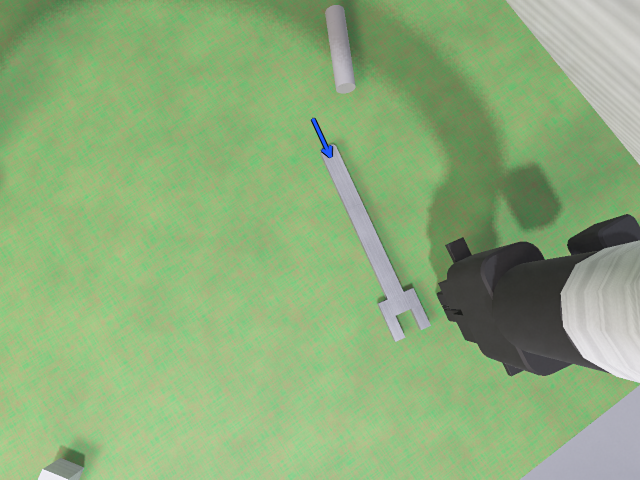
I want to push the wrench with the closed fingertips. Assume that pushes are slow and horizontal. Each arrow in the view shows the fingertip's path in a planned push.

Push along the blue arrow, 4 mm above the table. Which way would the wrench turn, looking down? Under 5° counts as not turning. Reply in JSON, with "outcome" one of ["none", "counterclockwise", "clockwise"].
{"outcome": "none"}
